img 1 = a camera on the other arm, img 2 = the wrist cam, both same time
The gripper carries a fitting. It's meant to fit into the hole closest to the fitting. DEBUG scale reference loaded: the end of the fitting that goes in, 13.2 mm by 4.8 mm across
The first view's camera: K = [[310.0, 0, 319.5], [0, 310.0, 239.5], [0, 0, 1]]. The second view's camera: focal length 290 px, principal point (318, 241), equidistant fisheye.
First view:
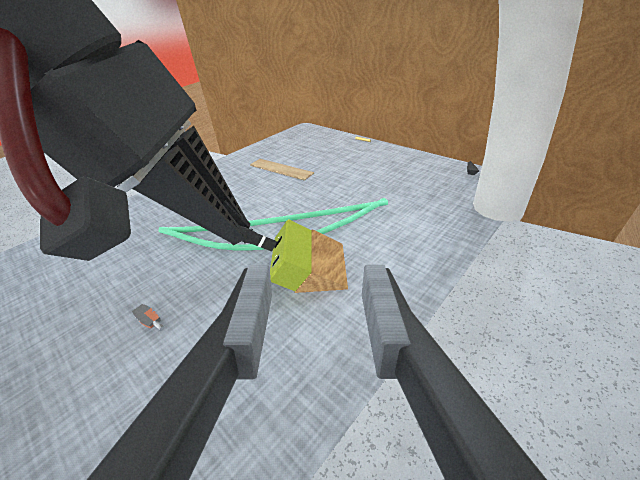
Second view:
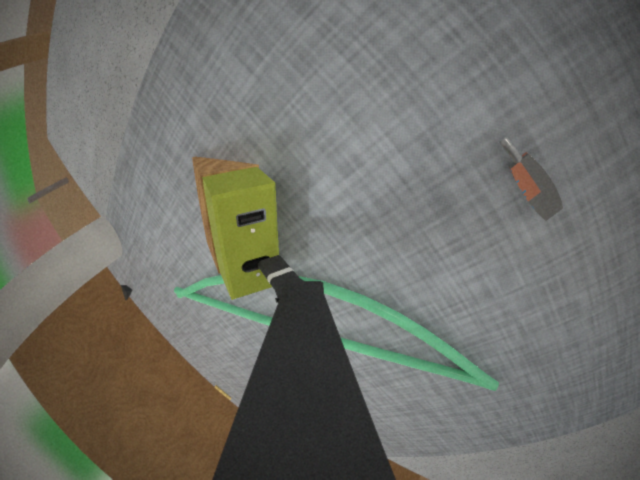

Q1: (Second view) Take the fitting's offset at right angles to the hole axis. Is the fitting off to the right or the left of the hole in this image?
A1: The right

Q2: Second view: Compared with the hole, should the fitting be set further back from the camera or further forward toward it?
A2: Further forward

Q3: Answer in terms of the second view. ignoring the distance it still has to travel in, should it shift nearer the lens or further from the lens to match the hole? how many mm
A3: nearer the lens, 2.3 mm
